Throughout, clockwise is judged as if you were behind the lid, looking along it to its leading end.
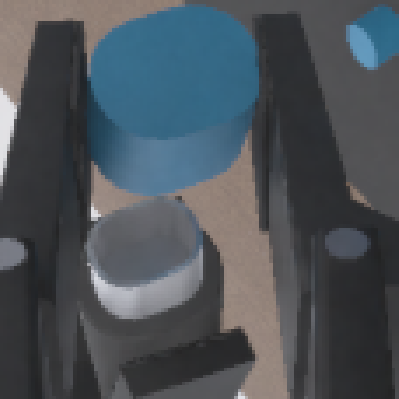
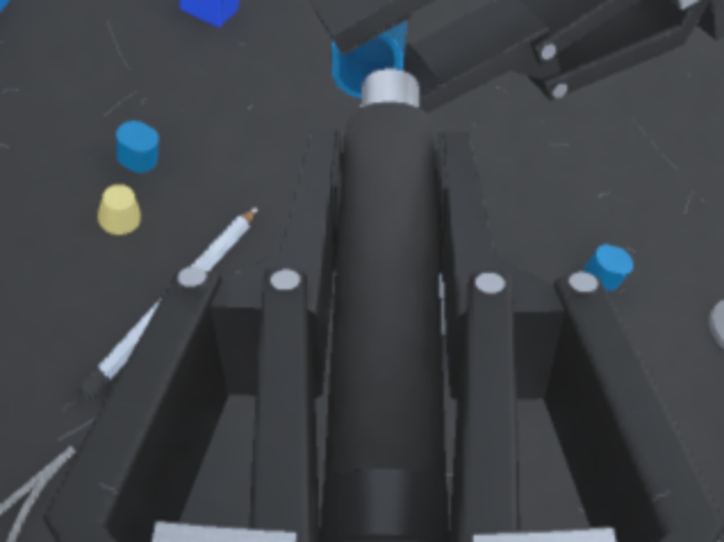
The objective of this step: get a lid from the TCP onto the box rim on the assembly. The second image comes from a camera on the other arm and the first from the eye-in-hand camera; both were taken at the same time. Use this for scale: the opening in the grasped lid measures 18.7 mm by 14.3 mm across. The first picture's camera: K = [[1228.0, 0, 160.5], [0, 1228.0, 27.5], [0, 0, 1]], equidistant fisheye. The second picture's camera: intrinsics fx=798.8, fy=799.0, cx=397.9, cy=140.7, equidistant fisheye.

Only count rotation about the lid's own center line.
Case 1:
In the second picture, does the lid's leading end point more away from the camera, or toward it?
toward
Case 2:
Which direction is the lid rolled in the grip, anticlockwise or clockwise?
anticlockwise
